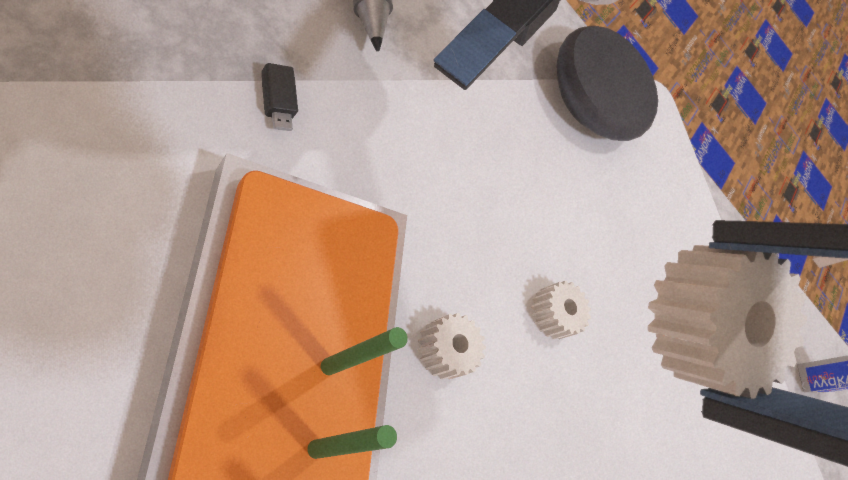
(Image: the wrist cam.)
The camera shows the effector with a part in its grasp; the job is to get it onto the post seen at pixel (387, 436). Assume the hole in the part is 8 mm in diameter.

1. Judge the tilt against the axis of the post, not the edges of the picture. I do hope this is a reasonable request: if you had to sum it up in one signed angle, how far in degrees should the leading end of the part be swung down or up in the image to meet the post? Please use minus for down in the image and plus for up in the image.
-21°
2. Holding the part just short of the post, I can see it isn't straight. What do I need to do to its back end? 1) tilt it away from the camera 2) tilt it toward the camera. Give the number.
1
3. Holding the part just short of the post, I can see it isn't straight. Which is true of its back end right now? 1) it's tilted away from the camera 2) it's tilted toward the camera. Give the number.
2
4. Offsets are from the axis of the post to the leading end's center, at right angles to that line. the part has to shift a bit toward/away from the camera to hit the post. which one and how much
toward, 22 mm
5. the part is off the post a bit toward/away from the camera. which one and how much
away, 22 mm
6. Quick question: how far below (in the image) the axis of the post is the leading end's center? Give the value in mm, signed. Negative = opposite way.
-11
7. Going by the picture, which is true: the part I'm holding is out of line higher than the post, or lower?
higher
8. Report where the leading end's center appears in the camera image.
(697,312)
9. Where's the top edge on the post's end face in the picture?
(384,425)
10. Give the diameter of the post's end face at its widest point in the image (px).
23 px
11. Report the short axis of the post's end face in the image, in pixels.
20 px
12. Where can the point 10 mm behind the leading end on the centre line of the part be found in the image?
(744,321)
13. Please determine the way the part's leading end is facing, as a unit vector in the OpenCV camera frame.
[-0.47, -0.05, 0.88]
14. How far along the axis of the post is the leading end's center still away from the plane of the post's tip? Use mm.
89 mm
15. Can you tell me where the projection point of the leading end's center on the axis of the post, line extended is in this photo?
(636,393)
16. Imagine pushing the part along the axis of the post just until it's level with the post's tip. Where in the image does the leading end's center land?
(444,382)
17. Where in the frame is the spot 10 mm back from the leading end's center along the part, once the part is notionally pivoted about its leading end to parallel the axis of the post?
(744,300)
